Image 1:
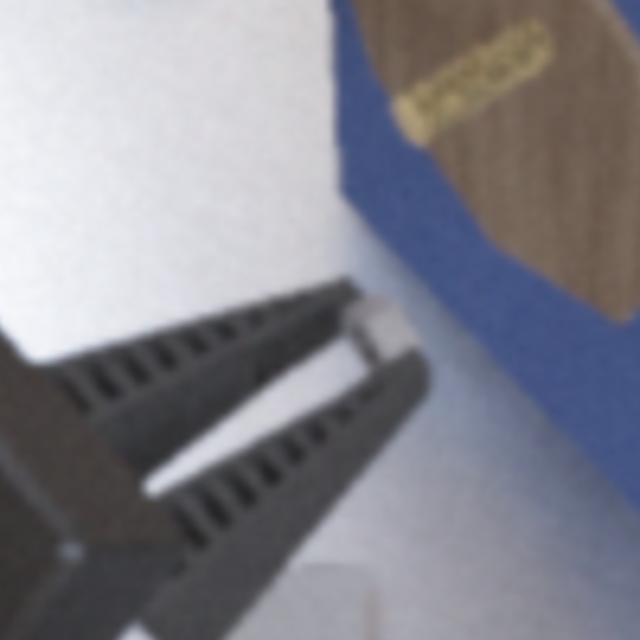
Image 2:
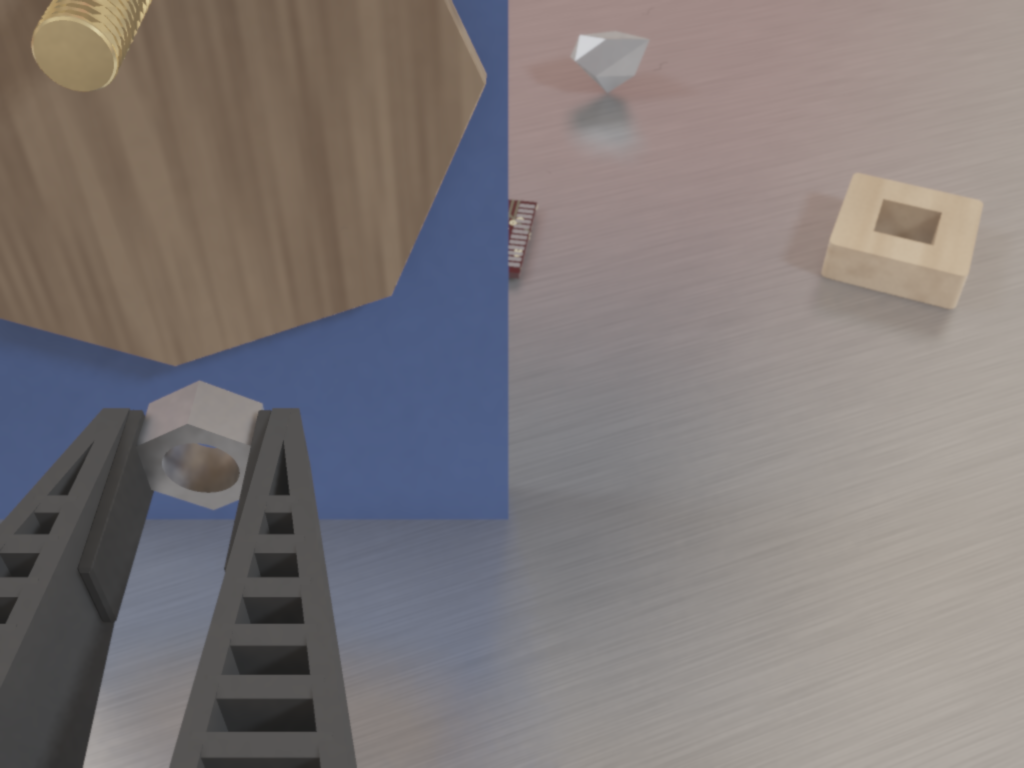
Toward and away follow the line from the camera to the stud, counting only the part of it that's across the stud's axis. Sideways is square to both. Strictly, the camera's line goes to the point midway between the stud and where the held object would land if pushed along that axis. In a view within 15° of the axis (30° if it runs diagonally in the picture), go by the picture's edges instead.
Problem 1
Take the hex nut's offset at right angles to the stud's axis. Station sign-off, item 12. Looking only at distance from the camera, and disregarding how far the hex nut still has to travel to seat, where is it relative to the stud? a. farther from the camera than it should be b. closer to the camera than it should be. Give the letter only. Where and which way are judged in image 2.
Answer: a

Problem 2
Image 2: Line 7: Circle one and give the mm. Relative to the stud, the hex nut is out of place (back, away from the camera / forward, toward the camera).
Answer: Back, away from the camera, 35 mm

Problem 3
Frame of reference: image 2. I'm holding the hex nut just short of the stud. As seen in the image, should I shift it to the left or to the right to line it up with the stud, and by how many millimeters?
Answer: To the left, 25 mm
